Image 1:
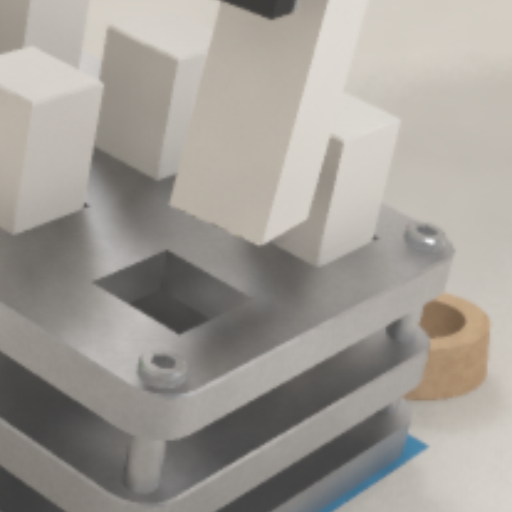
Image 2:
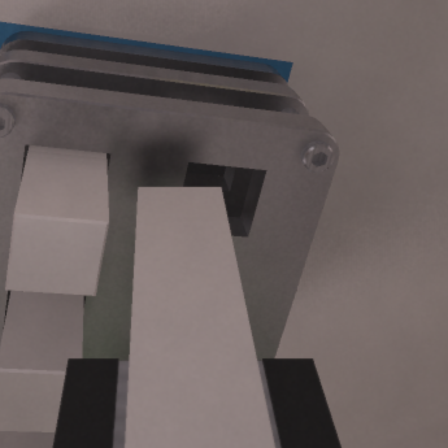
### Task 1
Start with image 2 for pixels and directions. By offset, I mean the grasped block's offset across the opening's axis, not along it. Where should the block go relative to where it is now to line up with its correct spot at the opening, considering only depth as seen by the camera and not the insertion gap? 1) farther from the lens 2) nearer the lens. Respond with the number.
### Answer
1
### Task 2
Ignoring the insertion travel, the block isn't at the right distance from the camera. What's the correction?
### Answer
Move it farther from the camera.
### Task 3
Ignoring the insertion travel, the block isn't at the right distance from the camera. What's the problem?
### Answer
It's too close to the camera.
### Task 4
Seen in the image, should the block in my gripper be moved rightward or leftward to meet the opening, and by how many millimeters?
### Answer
Rightward, 8.7 mm
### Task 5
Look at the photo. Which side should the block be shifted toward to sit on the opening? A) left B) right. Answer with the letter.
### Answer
B
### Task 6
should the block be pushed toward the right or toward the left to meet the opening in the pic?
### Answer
toward the right
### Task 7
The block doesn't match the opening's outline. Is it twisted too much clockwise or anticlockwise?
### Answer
anticlockwise
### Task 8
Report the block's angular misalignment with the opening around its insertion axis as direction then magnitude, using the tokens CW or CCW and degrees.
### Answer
CCW 10
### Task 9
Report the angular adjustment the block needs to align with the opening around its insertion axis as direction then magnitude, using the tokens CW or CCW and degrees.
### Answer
CW 10
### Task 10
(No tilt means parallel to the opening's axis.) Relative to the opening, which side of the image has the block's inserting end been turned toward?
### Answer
Right
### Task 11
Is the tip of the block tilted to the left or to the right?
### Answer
The tip is tilted to the right.
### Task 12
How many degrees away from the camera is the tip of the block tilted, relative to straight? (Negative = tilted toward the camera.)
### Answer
2°
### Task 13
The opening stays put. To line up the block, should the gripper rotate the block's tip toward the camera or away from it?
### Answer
Rotate the tip 2° toward the camera.
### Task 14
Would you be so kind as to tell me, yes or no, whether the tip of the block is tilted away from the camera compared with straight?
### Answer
Yes
